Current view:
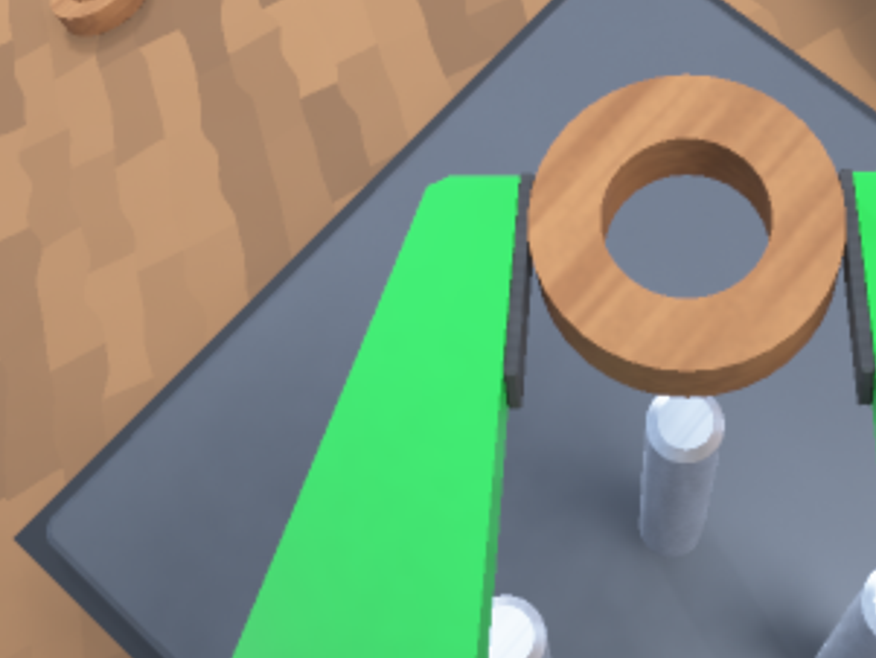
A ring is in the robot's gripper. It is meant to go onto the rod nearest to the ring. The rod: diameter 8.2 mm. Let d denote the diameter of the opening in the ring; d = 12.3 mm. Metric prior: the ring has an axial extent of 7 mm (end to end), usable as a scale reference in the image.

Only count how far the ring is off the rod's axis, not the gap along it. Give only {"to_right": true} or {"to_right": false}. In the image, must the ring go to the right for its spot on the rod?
{"to_right": true}
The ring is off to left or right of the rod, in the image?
Left
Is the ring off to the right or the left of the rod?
It's off to the left.
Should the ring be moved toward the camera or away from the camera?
away from the camera
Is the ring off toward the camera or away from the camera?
toward the camera
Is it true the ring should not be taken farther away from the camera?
No
